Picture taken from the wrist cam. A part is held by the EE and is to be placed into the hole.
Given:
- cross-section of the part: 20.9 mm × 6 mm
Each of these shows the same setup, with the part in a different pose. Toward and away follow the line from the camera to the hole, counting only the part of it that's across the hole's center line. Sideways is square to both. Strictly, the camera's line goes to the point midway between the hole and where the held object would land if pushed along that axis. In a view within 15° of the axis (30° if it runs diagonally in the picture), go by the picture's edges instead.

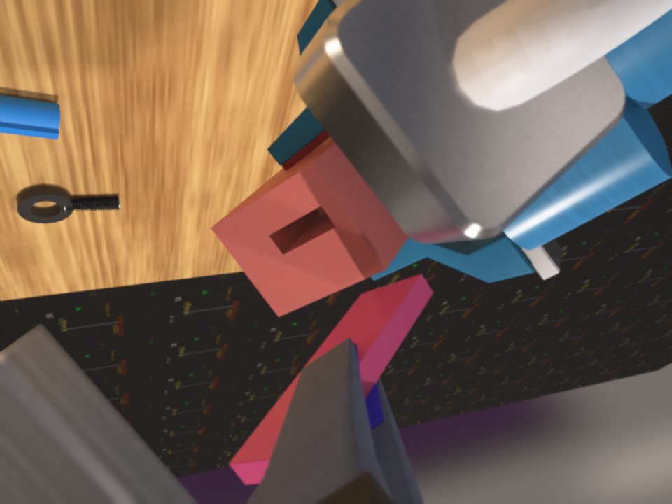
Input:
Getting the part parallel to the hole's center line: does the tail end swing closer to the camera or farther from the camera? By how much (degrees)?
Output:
3° closer

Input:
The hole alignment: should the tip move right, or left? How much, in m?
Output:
0.0306 m left
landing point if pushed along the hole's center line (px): (402, 283)
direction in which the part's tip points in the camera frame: [0.47, -0.51, 0.72]

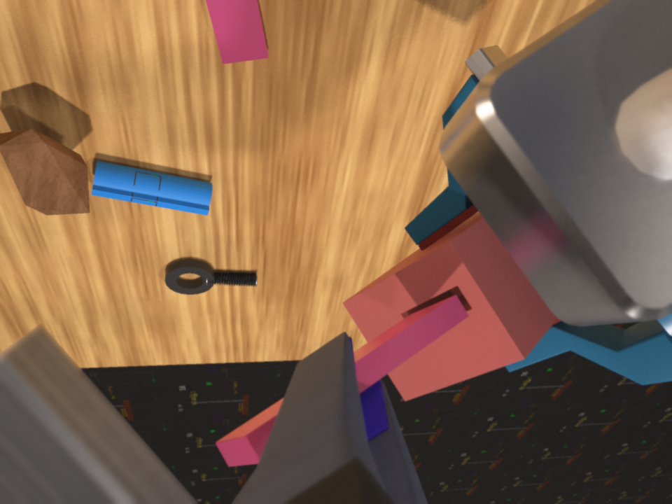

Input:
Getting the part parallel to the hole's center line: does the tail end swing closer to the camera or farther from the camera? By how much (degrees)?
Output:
13° closer

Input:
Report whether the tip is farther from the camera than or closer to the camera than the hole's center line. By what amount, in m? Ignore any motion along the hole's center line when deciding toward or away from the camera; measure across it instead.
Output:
0.0054 m closer
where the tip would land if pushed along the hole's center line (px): (450, 304)
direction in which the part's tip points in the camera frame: [0.75, -0.40, 0.53]

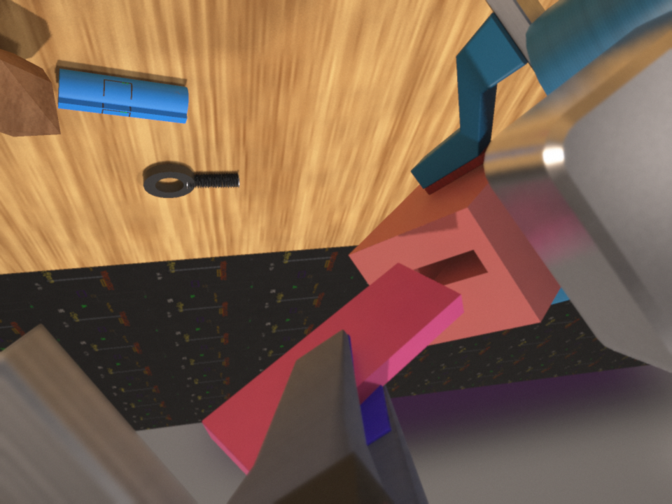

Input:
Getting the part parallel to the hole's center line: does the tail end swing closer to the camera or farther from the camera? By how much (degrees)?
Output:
14° closer

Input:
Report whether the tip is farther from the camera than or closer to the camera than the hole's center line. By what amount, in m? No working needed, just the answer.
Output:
0.0020 m closer
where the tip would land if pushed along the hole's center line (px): (447, 264)
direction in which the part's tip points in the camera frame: [0.73, -0.55, 0.41]

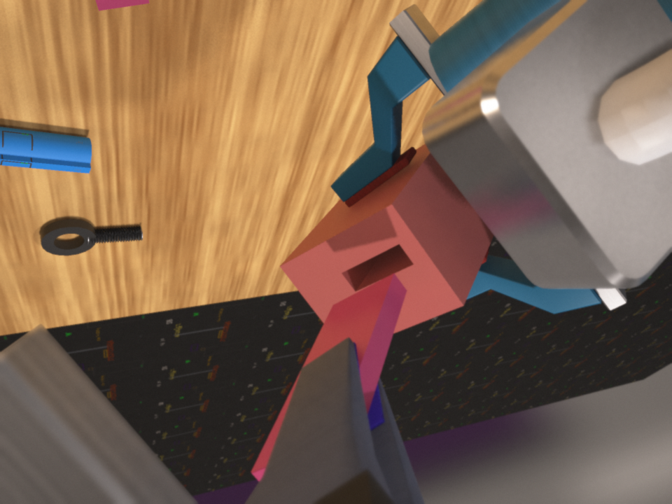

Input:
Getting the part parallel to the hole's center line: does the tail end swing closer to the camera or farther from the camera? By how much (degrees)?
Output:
7° farther

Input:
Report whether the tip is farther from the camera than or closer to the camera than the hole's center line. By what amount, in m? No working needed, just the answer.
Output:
0.0013 m farther

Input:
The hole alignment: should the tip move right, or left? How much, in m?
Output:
0.0027 m left
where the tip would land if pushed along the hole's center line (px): (382, 277)
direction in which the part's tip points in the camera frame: [0.26, -0.46, 0.85]

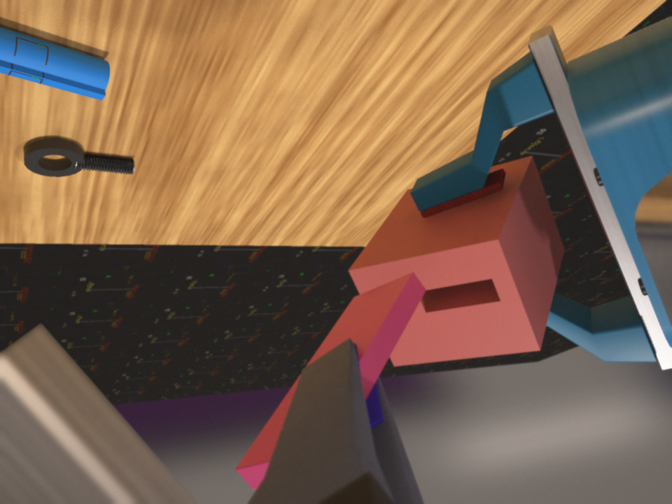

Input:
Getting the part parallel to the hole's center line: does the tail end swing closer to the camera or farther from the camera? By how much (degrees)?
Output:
2° closer

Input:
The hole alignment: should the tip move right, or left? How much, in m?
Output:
0.0165 m right
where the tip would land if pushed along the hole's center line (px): (399, 275)
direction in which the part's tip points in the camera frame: [0.41, -0.51, 0.76]

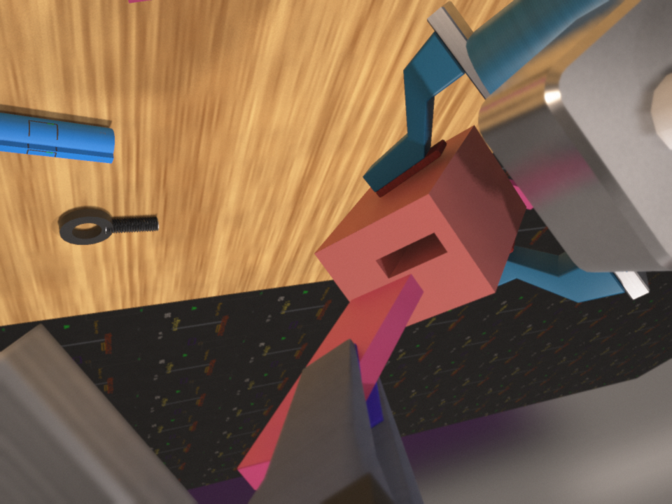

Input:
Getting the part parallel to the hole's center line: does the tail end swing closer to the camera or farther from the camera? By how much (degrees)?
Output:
0°

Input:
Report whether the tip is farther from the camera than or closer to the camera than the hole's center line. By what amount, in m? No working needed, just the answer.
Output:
0.0000 m

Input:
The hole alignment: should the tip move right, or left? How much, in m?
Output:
0.0000 m
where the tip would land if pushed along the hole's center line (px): (410, 256)
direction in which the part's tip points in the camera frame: [0.39, -0.49, 0.78]
